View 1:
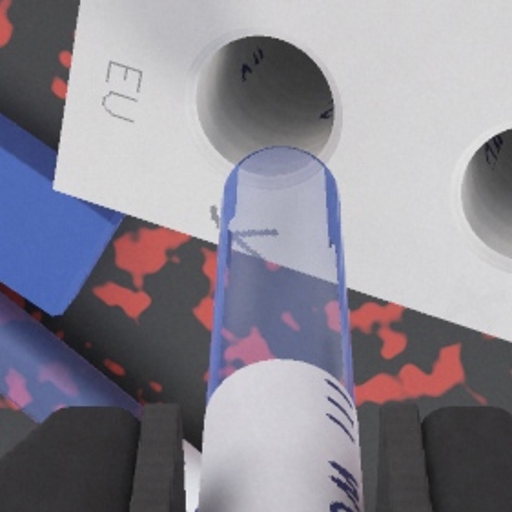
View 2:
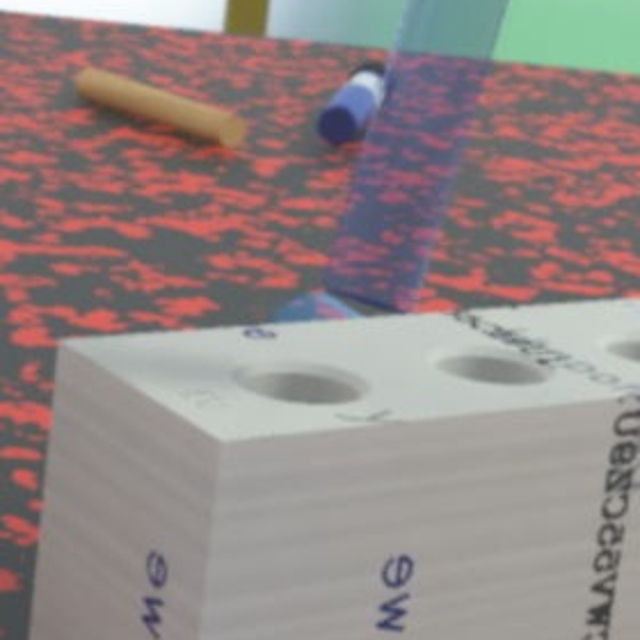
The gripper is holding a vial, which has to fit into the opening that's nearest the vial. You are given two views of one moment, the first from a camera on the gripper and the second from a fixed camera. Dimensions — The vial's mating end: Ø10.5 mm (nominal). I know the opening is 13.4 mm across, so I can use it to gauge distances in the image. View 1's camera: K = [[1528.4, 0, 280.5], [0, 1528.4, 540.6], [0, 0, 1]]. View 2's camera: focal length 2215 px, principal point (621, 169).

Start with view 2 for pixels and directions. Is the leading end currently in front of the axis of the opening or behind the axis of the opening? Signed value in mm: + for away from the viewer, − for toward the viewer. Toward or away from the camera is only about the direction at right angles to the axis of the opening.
0.5
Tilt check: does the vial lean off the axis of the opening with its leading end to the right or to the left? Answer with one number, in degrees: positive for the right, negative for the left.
-10
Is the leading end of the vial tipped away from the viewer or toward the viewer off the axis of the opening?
Toward
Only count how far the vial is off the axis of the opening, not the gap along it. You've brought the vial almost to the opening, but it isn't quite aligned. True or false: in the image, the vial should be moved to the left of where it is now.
True
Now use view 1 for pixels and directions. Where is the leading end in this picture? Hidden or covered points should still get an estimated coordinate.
(280, 198)
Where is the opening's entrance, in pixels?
(261, 111)
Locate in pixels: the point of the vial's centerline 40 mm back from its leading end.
(280, 443)
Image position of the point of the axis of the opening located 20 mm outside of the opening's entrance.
(200, 195)
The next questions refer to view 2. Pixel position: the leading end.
(366, 301)
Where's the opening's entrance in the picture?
(301, 382)
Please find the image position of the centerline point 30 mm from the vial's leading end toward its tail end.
(446, 39)
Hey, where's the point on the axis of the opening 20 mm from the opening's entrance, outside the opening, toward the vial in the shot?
(323, 205)
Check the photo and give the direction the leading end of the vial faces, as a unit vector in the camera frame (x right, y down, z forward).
[-0.29, 0.96, -0.01]
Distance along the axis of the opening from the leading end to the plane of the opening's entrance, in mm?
9.8 mm
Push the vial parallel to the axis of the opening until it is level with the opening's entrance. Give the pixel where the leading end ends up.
(355, 386)
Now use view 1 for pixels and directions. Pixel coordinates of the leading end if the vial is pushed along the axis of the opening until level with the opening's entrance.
(306, 157)
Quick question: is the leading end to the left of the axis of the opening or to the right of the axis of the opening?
Right
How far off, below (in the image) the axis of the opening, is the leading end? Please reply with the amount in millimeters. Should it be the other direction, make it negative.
4.1
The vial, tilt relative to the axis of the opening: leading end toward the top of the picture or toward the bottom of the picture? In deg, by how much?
Up, 1 degree
